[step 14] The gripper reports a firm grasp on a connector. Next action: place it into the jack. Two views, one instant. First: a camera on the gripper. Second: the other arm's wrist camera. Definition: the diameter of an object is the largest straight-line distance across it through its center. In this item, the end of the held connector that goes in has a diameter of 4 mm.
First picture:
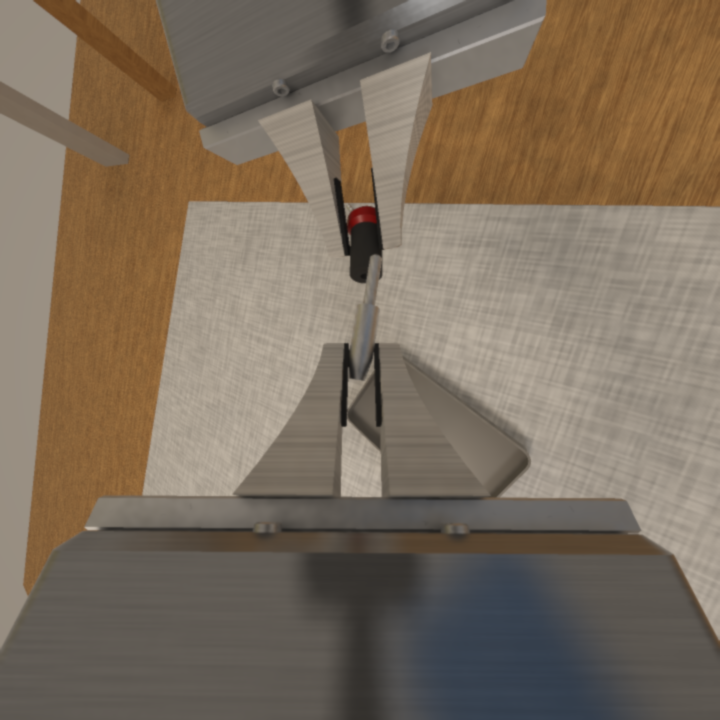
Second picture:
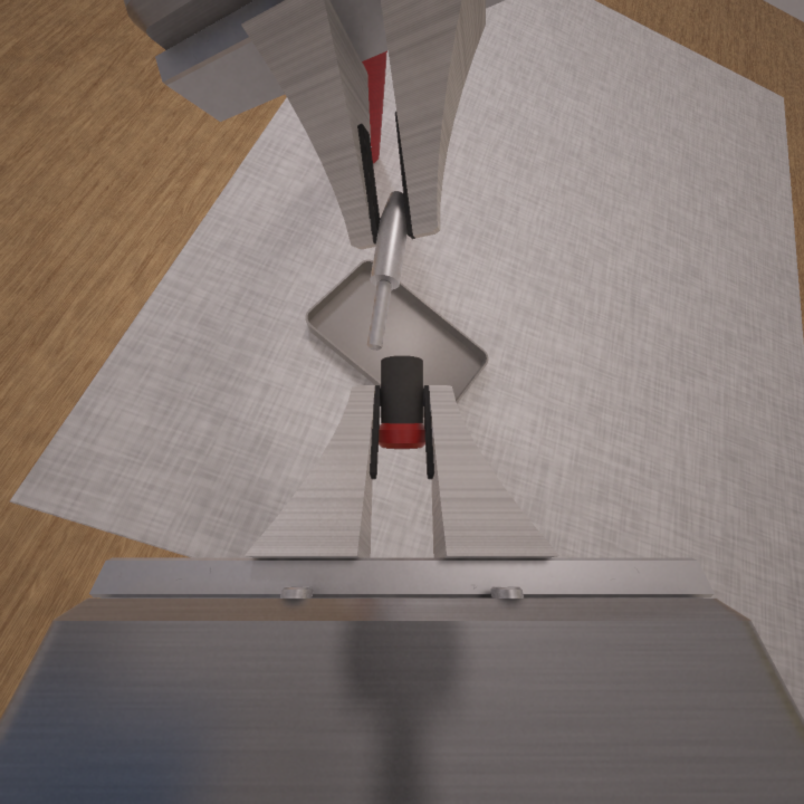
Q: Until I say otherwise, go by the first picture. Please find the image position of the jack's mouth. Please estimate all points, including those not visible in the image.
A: (365, 276)

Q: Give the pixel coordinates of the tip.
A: (376, 256)

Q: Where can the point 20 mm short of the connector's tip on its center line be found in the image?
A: (367, 313)

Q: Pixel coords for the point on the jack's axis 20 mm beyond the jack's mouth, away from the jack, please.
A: (365, 325)

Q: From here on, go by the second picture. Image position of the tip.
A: (374, 348)

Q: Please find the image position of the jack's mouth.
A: (402, 360)

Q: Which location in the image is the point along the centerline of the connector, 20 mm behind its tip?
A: (385, 275)

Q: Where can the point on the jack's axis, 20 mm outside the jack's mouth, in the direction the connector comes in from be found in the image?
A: (402, 295)

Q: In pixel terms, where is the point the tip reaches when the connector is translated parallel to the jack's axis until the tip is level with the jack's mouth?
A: (374, 350)

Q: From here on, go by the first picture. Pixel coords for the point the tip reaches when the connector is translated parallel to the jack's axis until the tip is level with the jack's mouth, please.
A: (376, 255)

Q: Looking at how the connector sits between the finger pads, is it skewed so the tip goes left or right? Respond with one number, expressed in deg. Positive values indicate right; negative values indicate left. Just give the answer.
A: 8.7

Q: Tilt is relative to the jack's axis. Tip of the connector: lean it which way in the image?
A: Left

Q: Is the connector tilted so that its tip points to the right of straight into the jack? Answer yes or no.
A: yes

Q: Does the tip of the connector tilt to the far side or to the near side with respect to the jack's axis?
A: Near side

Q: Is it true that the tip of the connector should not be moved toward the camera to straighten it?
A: Yes

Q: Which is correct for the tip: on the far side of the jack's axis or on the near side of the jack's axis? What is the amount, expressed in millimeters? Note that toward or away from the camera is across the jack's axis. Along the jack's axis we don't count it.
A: Near side, 13.6 mm

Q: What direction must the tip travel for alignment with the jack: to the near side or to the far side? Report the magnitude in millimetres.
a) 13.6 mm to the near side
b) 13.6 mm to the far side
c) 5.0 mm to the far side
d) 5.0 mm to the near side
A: b

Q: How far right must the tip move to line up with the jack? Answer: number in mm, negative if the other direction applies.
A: -3.7

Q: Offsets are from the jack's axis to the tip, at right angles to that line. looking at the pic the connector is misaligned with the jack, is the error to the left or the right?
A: to the right

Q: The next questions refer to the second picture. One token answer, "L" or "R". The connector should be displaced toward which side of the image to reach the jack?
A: R

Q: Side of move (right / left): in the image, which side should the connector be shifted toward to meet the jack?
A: Right
